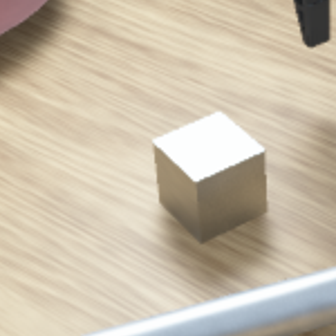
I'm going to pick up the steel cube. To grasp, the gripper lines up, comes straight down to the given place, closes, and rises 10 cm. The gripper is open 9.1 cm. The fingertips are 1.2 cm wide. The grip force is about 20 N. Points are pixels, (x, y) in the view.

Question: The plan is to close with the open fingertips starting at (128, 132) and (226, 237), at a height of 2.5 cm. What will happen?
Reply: It's held firmly, and lifts cleanly.
